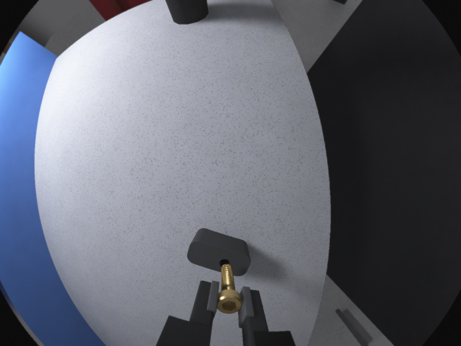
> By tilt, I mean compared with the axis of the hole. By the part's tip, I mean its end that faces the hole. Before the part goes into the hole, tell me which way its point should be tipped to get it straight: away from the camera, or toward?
Toward
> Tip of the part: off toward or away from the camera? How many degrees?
Away, 9.1°
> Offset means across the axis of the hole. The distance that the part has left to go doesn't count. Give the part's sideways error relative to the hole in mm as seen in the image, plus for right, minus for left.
+3 mm
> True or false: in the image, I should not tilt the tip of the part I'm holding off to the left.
True
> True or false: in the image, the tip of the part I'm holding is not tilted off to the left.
False
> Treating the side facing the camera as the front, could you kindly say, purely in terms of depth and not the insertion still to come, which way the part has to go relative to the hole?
Toward the back
